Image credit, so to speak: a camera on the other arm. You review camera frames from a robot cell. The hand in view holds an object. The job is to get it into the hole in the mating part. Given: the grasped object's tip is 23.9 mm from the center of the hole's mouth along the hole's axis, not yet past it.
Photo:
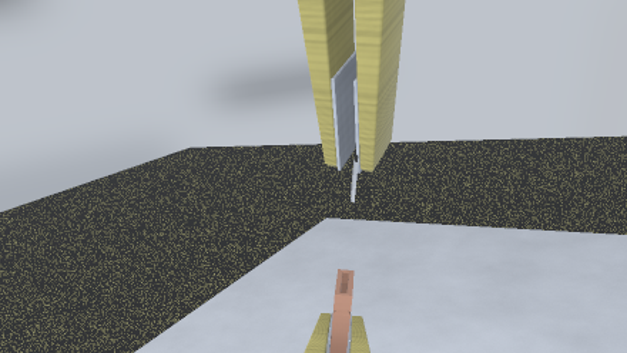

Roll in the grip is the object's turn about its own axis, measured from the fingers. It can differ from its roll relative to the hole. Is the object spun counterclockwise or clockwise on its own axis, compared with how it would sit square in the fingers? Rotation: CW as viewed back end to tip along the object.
counterclockwise

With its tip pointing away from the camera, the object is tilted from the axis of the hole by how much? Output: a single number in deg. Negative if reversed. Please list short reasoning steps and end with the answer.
If it were straight, the object would be seen about 77° from end-on
It's seen about 83° from end-on
Its back end leans 83 - 77 = 6° away from the camera, so its tip points toward the camera
=> -6

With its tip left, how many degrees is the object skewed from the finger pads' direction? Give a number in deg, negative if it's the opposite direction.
-2

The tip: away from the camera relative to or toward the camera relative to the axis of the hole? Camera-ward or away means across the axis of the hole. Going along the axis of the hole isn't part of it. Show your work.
Tip at [352, 198], hole at [344, 281]
Gap along the axis ≈ 23.9 mm
Pushed straight in, it lands at [344, 277]
Its miss has a component of 4.4 px away from the camera
Scale that way ≈ 1.23 px/mm
Offset = 4.4 / 1.23 = 3.6 mm
=> away

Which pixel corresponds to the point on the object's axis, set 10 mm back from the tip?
[356, 160]

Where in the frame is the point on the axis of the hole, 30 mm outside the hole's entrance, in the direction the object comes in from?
[354, 178]

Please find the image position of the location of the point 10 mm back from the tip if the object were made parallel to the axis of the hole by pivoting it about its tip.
[355, 160]
